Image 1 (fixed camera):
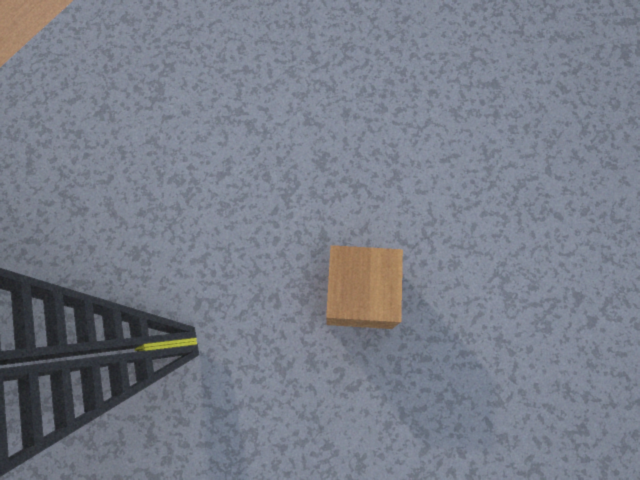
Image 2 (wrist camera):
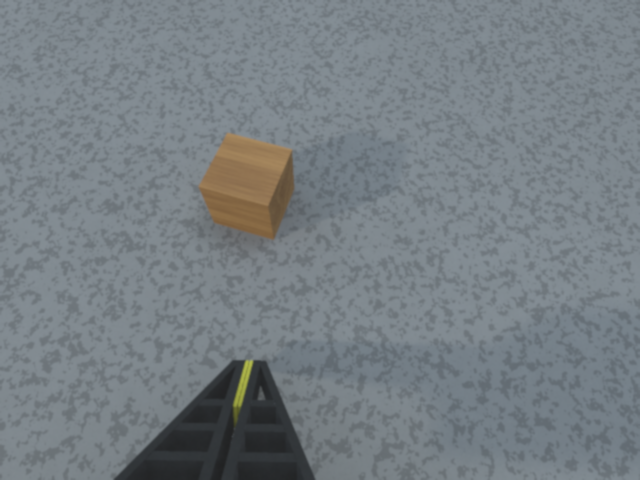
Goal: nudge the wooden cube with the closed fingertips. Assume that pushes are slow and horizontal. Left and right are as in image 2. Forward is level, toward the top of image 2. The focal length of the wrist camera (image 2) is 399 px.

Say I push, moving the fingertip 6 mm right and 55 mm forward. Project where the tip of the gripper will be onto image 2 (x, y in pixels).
(280, 206)

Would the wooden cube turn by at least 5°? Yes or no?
Yes

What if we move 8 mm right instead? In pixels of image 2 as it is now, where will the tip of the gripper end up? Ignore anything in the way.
(277, 370)
